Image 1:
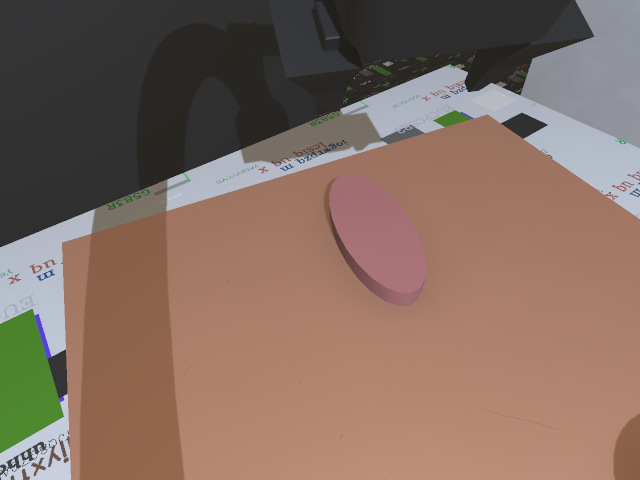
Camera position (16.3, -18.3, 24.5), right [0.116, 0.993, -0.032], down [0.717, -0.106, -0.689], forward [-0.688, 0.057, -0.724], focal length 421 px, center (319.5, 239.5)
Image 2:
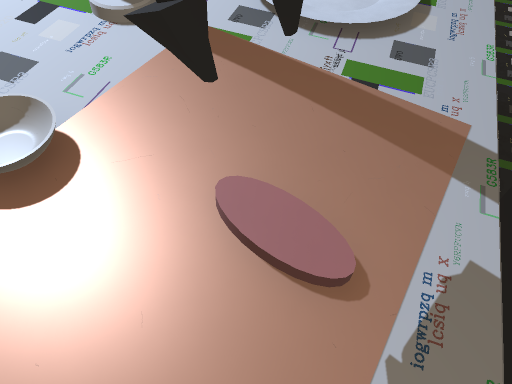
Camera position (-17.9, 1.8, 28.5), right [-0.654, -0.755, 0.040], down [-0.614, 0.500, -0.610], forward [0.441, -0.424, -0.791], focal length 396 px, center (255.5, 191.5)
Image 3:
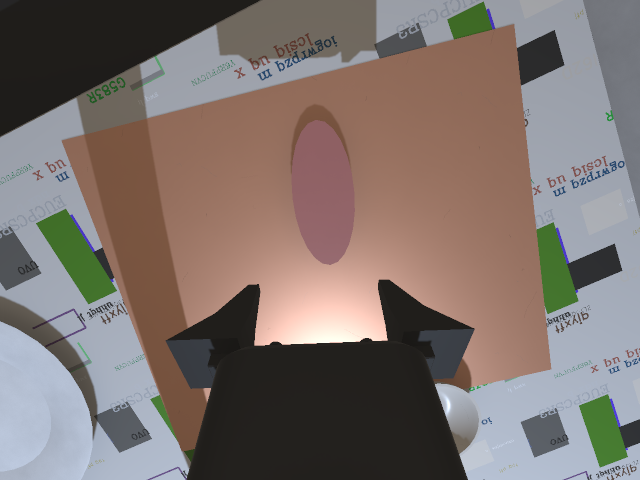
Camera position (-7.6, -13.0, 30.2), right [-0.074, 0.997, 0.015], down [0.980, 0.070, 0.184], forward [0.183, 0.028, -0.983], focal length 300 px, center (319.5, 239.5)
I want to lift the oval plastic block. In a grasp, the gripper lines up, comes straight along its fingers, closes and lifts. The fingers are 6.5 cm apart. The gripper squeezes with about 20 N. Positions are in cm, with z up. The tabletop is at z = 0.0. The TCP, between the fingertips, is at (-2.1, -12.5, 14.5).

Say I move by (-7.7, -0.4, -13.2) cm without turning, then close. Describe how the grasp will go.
It's held firmly, and lifts cleanly.

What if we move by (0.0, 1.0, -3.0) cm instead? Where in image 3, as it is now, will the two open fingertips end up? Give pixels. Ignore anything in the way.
(283, 272) and (383, 269)

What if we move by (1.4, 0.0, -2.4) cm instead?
(265, 296) and (368, 292)

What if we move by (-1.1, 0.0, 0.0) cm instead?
(260, 267) and (380, 263)

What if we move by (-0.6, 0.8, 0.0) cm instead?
(275, 277) and (394, 273)

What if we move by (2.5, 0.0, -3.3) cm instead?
(267, 306) and (363, 302)

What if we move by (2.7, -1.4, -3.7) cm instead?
(246, 305) and (341, 301)

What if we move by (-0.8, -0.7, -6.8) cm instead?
(267, 247) and (352, 244)

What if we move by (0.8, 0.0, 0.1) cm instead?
(258, 302) and (376, 298)
